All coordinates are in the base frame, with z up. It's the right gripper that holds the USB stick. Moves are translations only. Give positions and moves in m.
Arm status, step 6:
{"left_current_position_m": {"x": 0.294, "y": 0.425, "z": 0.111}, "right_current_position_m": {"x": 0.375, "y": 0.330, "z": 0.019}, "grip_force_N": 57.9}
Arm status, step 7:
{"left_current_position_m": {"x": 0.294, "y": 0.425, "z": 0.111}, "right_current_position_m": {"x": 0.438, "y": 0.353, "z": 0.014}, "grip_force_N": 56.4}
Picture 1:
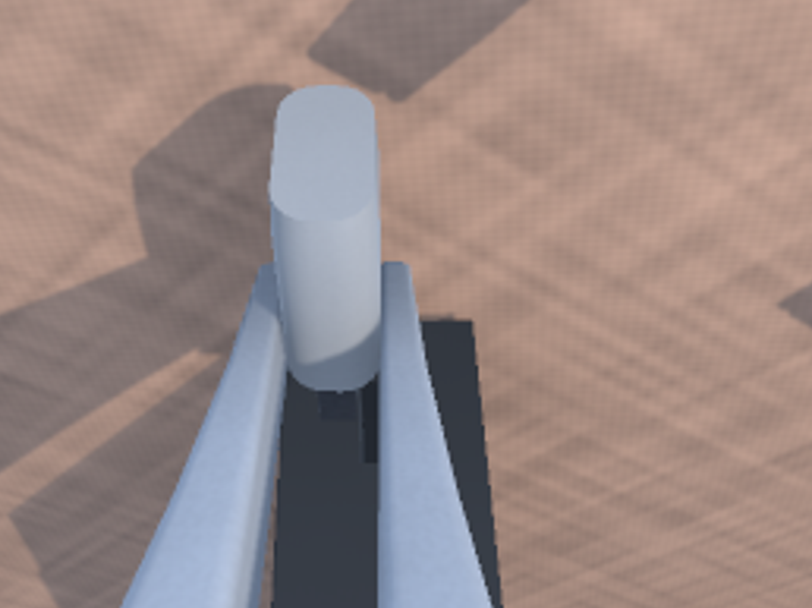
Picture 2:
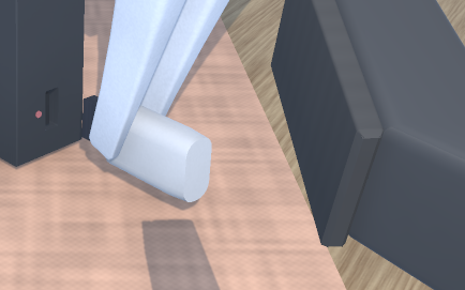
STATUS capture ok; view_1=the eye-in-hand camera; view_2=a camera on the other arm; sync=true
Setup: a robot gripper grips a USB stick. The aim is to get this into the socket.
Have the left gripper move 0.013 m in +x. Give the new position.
{"x": 0.307, "y": 0.425, "z": 0.111}
